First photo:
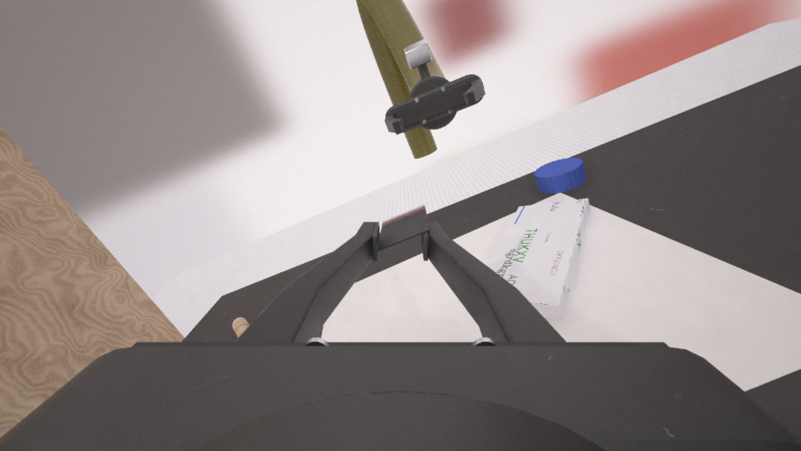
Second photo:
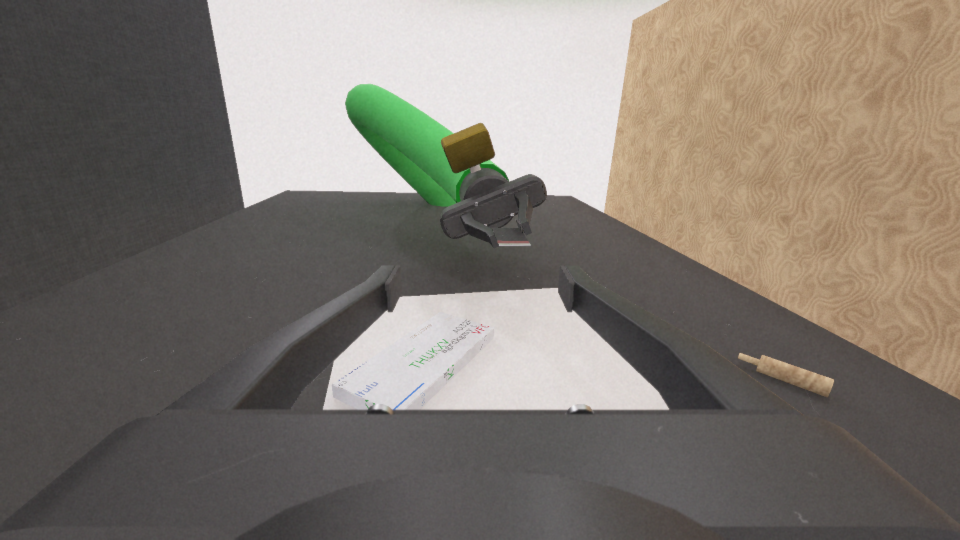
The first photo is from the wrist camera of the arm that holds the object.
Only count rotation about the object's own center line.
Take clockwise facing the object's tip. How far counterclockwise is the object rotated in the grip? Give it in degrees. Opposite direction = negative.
-23
